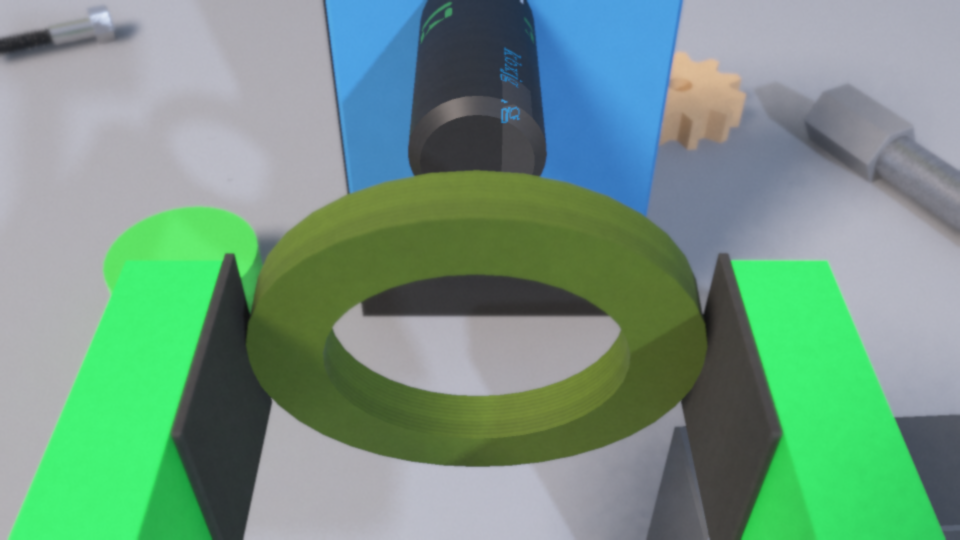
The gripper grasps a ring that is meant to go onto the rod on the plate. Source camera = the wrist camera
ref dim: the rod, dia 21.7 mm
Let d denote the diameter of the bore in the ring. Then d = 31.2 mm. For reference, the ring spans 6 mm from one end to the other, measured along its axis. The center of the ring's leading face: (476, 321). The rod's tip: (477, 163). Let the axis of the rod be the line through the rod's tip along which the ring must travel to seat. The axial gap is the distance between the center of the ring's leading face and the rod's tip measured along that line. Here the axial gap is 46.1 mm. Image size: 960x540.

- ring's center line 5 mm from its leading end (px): (476, 361)
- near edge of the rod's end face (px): (477, 115)
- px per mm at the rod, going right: 6.5
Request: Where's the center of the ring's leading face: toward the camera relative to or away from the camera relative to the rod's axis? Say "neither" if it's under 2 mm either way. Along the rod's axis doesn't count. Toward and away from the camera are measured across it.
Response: toward
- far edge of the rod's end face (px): (477, 207)
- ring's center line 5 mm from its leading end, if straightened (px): (476, 357)
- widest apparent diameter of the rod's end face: 114 px
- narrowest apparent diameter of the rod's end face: 92 px
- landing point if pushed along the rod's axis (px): (476, 88)
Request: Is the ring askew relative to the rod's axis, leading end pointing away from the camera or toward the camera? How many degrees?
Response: 8° toward
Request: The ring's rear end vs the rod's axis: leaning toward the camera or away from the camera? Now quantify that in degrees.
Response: 8° away
